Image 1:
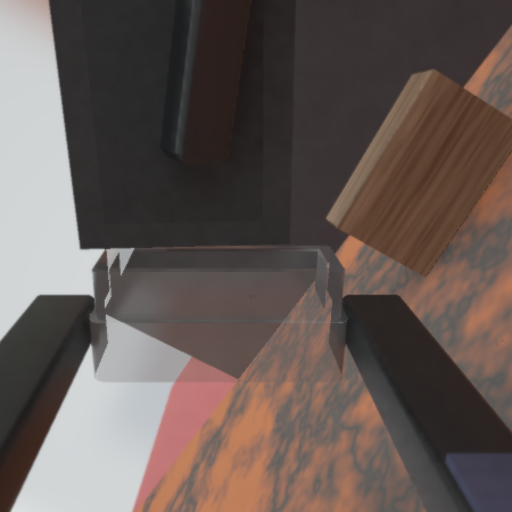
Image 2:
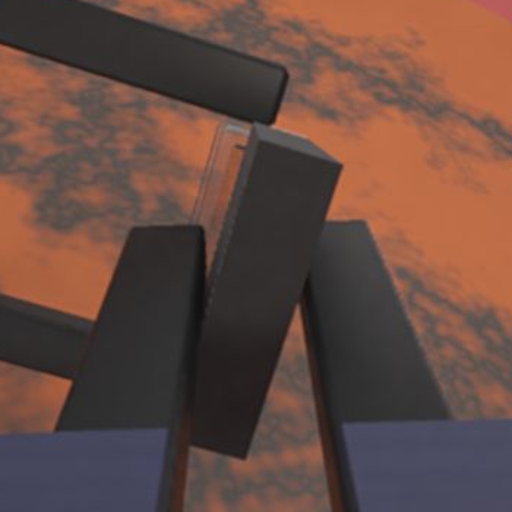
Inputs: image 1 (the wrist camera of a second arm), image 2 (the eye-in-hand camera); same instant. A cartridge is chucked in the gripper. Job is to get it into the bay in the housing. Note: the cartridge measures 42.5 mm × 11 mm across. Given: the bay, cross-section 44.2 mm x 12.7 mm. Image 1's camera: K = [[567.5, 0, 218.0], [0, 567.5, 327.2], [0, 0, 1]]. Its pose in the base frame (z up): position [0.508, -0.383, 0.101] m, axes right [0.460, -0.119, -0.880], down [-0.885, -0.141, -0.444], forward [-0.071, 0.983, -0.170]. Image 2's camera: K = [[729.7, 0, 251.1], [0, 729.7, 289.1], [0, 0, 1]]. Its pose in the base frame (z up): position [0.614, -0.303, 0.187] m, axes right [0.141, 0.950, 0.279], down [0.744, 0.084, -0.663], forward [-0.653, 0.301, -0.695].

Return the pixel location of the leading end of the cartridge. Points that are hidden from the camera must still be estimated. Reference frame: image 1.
[186, 240]
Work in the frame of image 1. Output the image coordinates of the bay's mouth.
[218, 257]
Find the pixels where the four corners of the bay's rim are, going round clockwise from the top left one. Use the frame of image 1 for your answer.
[118, 249], [317, 249], [328, 267], [108, 267]
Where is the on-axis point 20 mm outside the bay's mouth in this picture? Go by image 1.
[218, 160]
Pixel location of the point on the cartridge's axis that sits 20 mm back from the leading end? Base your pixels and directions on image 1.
[181, 140]
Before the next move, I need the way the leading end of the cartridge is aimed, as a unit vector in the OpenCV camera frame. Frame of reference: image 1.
[0.03, 0.92, 0.39]
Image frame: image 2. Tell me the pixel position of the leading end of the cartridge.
[248, 236]
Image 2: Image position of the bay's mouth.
[233, 262]
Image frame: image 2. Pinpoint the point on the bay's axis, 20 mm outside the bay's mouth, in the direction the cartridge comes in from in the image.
[229, 290]
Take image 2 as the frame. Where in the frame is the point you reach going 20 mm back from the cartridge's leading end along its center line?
[249, 259]
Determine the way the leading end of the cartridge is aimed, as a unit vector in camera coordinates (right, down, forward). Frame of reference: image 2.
[-0.01, -0.26, 0.96]
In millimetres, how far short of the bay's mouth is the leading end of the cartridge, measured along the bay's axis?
4 mm
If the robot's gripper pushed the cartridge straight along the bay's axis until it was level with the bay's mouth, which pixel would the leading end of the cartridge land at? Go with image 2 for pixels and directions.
[248, 232]
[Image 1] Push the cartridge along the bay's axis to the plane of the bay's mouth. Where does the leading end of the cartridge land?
[186, 256]
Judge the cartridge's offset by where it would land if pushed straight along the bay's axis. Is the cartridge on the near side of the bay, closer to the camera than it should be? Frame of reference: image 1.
No
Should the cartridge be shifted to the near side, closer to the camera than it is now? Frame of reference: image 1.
Yes
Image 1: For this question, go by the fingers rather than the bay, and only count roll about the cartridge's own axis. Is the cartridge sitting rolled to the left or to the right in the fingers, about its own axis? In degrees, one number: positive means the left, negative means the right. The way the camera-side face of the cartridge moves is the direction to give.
+18
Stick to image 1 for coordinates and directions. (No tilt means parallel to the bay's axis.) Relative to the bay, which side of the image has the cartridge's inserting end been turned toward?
Right
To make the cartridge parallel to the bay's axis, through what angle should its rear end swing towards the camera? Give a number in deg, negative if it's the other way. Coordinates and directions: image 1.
+1
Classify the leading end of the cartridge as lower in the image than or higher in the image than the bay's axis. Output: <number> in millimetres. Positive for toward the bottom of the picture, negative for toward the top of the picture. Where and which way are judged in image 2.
-6
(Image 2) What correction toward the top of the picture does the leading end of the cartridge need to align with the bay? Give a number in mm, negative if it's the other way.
-6
